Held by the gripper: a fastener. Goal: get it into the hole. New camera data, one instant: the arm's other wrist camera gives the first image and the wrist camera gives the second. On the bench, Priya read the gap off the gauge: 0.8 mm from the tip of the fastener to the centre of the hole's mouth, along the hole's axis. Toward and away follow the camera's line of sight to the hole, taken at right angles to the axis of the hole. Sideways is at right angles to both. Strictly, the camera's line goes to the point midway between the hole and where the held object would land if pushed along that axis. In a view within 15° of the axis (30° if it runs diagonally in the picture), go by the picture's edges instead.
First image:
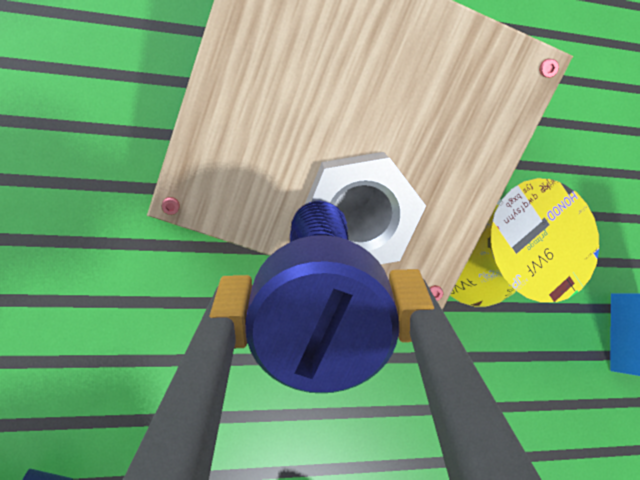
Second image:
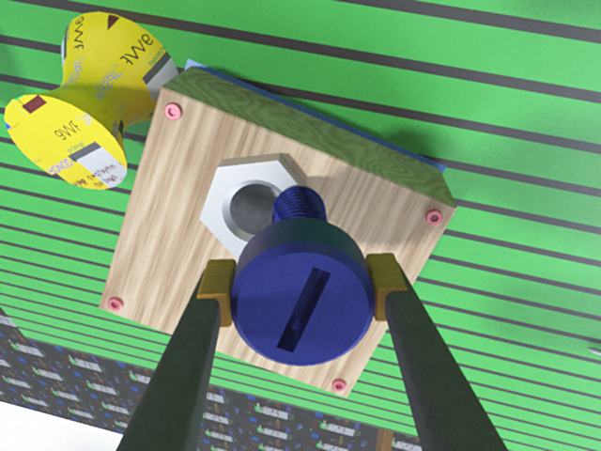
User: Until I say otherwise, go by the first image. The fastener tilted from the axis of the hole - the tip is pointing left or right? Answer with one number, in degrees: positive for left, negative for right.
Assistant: -5

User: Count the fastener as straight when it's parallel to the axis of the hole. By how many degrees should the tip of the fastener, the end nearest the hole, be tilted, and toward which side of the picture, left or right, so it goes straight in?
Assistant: 5° to the left
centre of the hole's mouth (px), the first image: (363, 216)
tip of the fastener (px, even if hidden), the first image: (318, 225)
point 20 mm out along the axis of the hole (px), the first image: (377, 242)
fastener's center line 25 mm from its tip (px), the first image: (320, 264)
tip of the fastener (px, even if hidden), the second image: (299, 209)
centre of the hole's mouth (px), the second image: (256, 212)
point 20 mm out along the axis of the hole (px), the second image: (246, 242)
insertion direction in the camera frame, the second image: [0.07, -0.43, 0.90]
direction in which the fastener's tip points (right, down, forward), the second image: [-0.02, -0.40, 0.92]
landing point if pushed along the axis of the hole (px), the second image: (299, 208)
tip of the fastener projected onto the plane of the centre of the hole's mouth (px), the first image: (318, 224)
